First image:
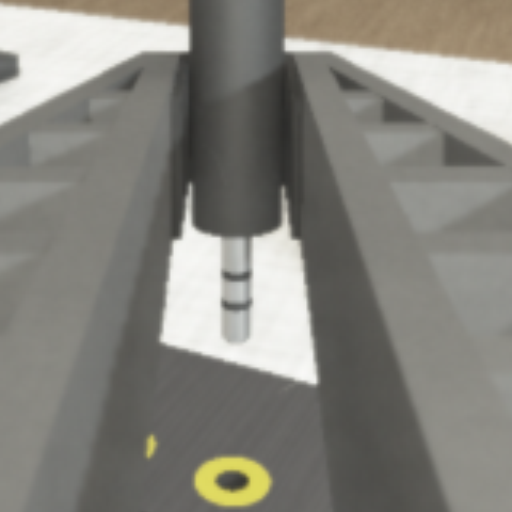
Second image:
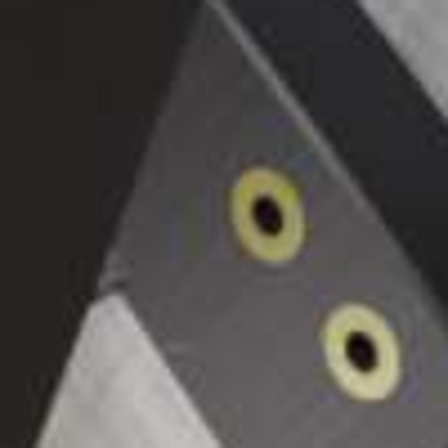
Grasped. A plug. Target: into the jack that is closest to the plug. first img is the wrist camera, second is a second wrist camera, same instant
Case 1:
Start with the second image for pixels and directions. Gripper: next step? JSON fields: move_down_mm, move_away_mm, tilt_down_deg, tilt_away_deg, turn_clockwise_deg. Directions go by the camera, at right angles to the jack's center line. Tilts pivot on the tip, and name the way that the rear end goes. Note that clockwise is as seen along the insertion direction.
{"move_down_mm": -0.1, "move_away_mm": -0.1, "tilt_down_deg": -5, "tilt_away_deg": -3, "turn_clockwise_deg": 0}
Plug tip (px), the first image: (236, 339)
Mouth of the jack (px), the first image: (232, 481)
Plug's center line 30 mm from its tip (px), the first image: (236, 81)
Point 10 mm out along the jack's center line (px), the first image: (234, 407)
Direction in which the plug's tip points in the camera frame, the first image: [0.00, 0.98, 0.20]
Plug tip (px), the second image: (118, 269)
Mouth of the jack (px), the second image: (268, 216)
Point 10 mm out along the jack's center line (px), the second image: (191, 242)
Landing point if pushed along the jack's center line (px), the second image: (267, 216)
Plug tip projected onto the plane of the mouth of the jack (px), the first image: (232, 480)
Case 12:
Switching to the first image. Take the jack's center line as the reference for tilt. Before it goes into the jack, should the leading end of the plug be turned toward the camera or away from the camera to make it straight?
away
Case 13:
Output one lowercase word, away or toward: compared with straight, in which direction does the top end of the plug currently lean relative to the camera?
away
